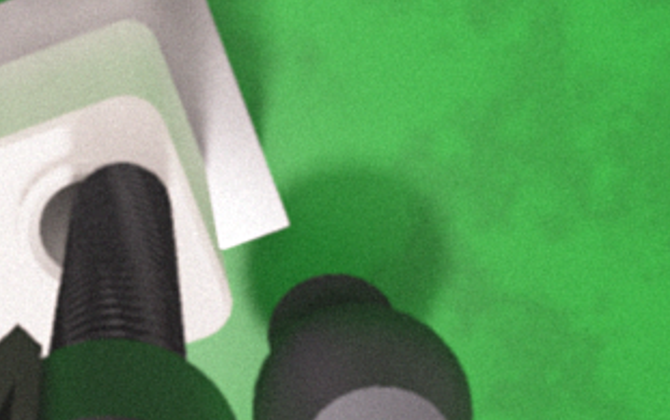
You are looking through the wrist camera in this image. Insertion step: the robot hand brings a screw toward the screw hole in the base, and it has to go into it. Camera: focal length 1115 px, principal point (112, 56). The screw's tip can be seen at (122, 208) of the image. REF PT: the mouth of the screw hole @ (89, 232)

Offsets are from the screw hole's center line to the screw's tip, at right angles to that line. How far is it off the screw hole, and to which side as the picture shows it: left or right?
5.9 mm to the right

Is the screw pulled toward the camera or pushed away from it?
pulled

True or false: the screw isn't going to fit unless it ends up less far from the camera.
False
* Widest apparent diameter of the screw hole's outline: 105 px
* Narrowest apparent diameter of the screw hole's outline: 98 px
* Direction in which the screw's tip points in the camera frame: [0.02, -0.22, 0.98]
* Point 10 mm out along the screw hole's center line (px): (87, 252)
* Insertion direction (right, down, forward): [0.02, -0.22, 0.98]
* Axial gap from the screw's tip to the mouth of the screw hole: 1.8 mm
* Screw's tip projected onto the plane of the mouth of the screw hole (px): (122, 204)
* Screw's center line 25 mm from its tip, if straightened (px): (120, 259)
